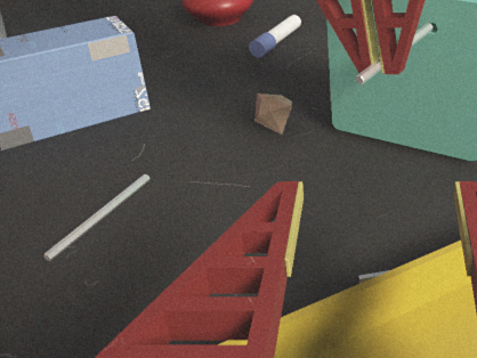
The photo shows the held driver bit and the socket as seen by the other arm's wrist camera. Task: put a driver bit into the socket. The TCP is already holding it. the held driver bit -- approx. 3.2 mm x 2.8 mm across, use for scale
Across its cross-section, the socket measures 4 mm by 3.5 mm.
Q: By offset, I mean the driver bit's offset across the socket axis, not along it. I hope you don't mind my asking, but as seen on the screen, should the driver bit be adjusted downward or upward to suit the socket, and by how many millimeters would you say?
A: Downward, 1 mm

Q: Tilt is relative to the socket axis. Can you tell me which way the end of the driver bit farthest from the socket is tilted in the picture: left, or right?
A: Left

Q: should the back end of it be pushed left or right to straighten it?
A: right

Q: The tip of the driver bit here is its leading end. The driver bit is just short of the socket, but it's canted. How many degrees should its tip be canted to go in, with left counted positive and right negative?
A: +3°
